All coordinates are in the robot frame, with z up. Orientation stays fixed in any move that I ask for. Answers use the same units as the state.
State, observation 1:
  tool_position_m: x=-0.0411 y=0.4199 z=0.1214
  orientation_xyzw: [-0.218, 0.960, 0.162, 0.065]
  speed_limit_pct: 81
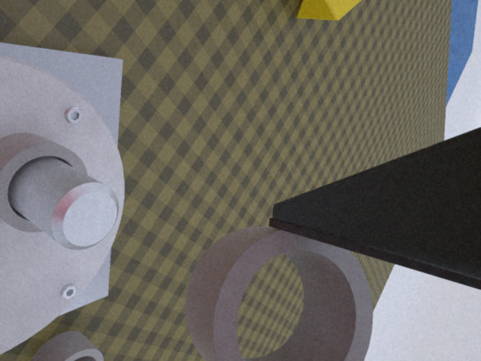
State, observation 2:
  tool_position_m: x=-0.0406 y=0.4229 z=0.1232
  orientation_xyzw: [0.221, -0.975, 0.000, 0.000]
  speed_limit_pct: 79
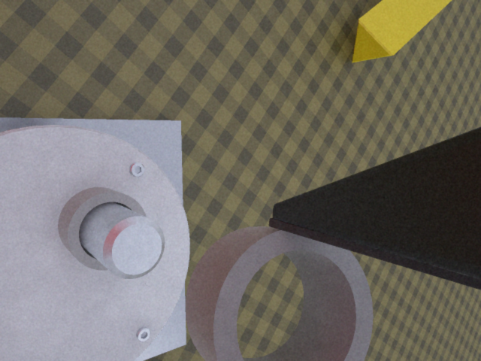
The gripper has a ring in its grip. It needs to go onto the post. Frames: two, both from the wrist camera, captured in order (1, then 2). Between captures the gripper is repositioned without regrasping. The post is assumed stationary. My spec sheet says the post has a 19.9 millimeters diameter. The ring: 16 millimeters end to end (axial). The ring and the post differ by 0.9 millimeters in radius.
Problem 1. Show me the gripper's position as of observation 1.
x=-0.0411 y=0.4199 z=0.1214

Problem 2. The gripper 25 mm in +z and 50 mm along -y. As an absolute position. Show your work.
Now at x=-0.0406 y=0.4229 z=0.1232
Move by x=0.0000 y=-0.0500 z=0.0250
x: -0.0406 + 0.0000 = -0.0406
y: 0.4229 - 0.0500 = 0.3729
z: 0.1232 + 0.0250 = 0.1482
Answer: x=-0.0406 y=0.3729 z=0.1482
